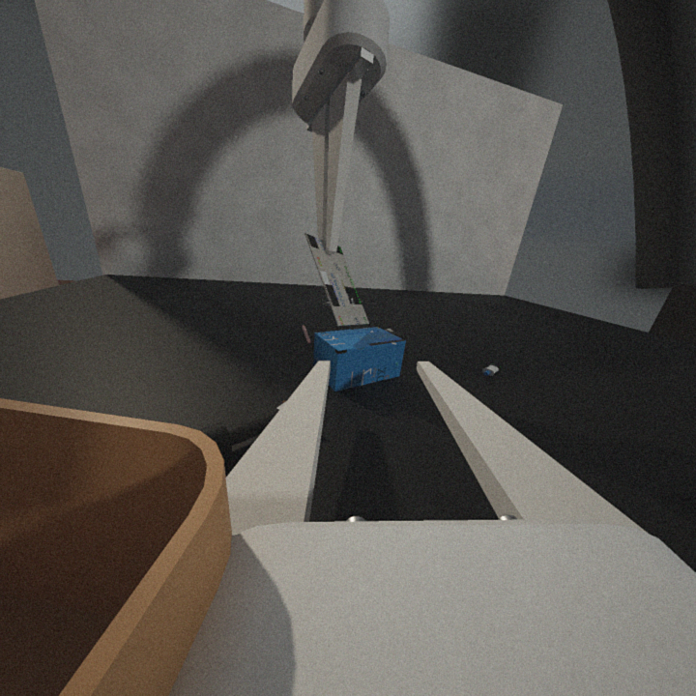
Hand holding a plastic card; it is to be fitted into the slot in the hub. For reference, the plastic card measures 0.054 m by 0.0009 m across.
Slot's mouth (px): [354, 333]
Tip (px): [355, 324]
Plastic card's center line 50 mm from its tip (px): [336, 275]
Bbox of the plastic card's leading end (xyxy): [338, 323, 368, 325]
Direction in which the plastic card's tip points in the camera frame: [0.34, 0.94, -0.09]
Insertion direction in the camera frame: [-0.10, 0.93, 0.37]
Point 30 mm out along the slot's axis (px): [357, 301]
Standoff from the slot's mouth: 8.8 mm
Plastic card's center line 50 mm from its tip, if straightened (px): [360, 268]
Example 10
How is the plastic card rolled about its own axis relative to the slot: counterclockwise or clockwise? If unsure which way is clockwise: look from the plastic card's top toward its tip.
Counterclockwise
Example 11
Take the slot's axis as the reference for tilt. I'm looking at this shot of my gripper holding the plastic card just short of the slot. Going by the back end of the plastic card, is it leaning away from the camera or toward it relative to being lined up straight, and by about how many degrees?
Away from the camera, 27.5°
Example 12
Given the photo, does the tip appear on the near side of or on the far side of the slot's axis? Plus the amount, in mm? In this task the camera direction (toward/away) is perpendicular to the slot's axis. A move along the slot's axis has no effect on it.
Can't tell exactly from this view: somewhere between 7.0 mm to the near side and 5.0 mm to the far side. I'd look again from closer, or from another side.
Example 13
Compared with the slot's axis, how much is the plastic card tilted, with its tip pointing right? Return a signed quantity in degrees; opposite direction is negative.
25.7
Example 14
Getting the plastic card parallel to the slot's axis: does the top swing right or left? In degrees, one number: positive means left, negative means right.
-25.7
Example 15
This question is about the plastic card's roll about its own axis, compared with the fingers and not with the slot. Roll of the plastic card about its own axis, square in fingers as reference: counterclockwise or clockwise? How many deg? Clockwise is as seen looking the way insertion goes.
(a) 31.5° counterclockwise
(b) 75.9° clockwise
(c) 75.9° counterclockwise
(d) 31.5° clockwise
a
